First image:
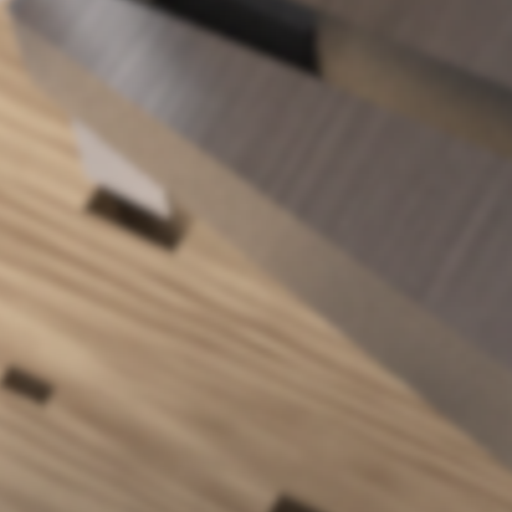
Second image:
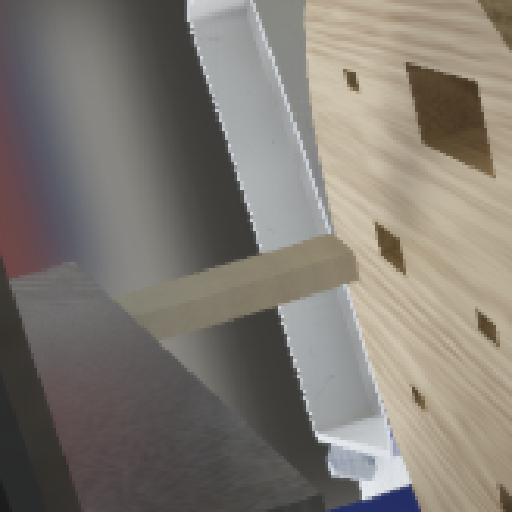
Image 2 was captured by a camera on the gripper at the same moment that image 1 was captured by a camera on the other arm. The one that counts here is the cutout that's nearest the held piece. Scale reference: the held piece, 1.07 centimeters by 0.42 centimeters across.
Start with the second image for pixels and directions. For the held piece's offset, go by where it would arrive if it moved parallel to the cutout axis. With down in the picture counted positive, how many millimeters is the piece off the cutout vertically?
-1 mm

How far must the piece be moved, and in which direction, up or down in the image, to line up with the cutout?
1 mm down

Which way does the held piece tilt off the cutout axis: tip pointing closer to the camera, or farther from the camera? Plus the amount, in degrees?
0°

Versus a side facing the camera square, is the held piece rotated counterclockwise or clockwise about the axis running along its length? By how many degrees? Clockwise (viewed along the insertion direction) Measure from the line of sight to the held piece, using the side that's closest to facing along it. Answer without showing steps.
19° clockwise

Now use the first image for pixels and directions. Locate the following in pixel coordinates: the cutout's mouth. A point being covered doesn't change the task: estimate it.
(140, 212)

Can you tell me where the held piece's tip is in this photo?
(137, 182)

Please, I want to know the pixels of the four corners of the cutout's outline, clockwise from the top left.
(106, 170), (199, 215), (173, 254), (80, 210)

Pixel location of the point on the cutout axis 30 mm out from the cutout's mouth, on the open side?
(109, 83)

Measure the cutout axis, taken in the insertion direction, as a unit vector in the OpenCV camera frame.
[-0.04, 0.45, 0.89]

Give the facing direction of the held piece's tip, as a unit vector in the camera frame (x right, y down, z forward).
[-0.04, 0.45, 0.89]

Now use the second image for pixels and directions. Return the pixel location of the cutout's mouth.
(389, 247)

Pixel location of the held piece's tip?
(346, 255)

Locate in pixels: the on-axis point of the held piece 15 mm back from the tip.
(243, 286)

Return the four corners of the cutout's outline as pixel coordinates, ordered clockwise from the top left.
(372, 218), (399, 238), (407, 278), (380, 254)

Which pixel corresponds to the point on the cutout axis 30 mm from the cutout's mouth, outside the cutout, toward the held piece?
(183, 309)

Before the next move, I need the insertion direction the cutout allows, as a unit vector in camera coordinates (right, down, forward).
[0.96, -0.28, -0.04]

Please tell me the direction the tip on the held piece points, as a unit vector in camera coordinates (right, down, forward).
[0.96, -0.28, -0.04]

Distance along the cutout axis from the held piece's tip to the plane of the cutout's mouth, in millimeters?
6 mm

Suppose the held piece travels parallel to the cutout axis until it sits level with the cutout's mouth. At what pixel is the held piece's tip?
(388, 242)

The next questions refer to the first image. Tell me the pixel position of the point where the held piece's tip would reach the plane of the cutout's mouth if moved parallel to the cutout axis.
(143, 207)
